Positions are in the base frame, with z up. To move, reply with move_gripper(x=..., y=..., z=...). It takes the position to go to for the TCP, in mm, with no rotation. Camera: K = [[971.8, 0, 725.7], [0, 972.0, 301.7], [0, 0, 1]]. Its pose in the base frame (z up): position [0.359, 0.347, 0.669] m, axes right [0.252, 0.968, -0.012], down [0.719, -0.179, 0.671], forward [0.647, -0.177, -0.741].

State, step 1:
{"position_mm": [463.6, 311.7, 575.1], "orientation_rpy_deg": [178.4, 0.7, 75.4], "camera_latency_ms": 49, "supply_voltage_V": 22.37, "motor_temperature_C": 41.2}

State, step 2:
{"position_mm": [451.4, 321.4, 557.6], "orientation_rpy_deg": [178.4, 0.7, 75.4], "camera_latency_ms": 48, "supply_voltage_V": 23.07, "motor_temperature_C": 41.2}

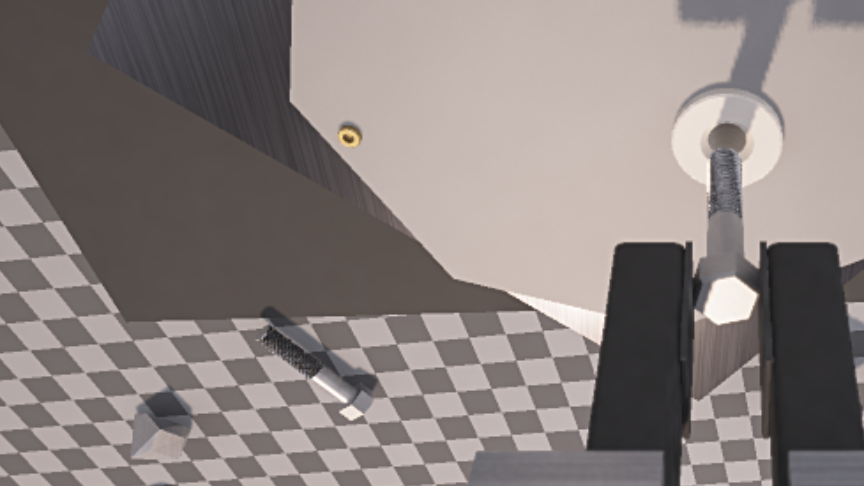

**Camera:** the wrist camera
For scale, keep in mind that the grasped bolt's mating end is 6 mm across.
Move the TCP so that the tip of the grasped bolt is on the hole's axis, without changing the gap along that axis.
move_gripper(x=449.8, y=322.2, z=557.6)
